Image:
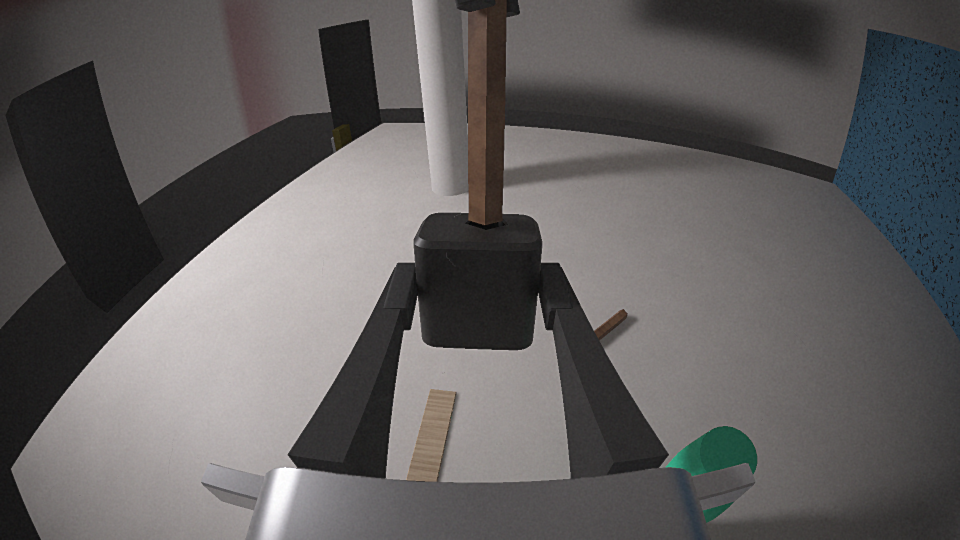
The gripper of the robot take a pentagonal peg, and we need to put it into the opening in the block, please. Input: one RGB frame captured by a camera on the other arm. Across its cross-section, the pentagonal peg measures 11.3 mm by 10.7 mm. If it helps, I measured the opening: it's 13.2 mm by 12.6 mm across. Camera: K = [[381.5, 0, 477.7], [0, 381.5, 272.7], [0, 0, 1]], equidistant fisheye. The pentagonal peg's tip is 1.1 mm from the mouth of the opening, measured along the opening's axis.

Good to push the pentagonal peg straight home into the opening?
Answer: Yes. It's lined up and straight, so guide it straight in.
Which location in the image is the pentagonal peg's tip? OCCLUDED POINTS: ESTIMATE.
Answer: [485, 218]
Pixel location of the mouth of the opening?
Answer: [486, 221]
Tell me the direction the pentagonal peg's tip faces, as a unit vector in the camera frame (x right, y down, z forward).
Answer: [0.00, 0.88, 0.48]
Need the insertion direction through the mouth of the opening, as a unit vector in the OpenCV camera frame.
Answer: [-0.01, 0.87, 0.48]
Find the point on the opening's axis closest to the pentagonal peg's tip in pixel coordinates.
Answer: [486, 218]
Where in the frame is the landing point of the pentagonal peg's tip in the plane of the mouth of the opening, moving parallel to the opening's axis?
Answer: [485, 221]
